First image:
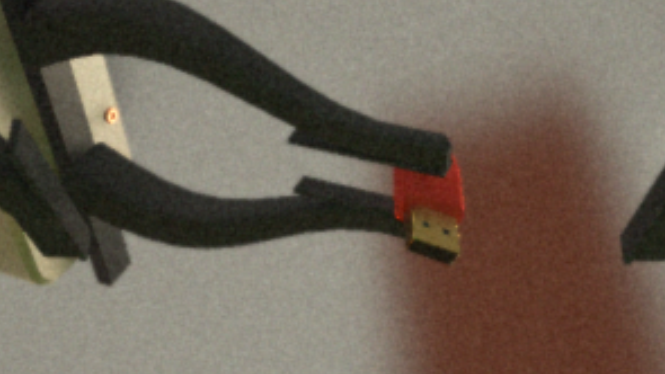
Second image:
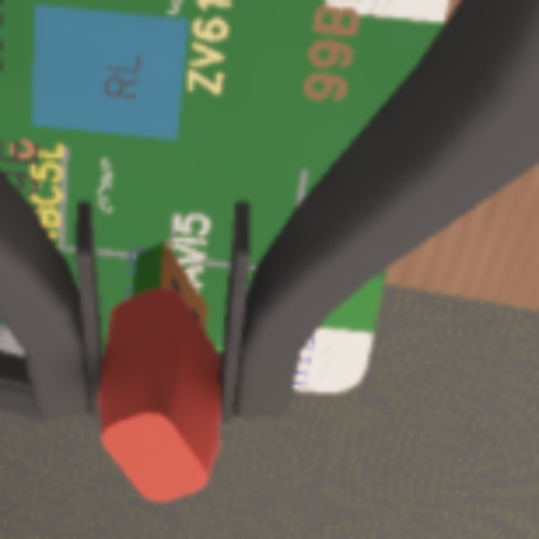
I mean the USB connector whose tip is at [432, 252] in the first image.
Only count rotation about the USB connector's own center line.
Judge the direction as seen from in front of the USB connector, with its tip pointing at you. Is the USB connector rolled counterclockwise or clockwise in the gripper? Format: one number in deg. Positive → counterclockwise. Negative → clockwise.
-29

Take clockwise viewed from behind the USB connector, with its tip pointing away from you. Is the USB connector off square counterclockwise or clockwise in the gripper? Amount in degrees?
counterclockwise, 29 deg
